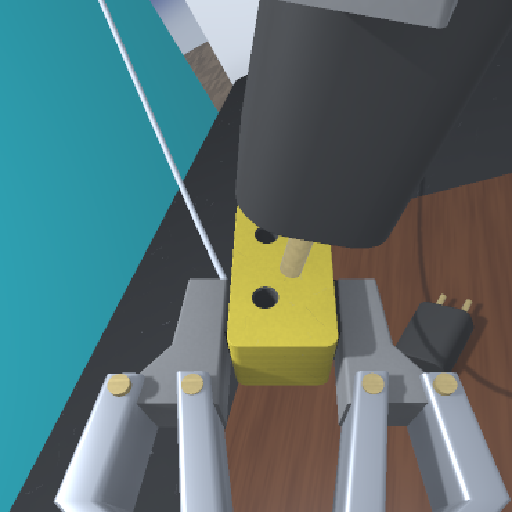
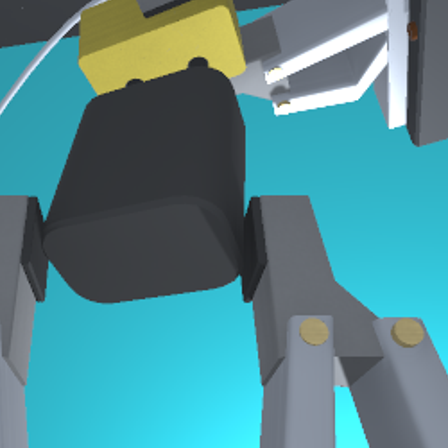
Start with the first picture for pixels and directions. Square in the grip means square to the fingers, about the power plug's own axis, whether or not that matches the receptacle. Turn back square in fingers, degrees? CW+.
+22°

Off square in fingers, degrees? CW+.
-22°

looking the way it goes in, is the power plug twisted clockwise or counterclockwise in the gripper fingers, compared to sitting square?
counterclockwise

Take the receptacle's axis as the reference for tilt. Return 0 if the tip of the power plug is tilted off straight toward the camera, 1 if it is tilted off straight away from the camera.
0

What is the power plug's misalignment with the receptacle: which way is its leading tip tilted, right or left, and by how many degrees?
Left, 14 degrees

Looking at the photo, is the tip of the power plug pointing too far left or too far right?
It's pointing too far left.

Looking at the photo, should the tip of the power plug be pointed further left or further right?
It should be pointed further right.

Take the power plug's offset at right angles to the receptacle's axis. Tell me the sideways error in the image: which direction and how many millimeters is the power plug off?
Right, 5 mm

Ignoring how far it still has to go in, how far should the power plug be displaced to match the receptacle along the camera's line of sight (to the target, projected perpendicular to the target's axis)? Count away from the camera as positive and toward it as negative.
+3 mm
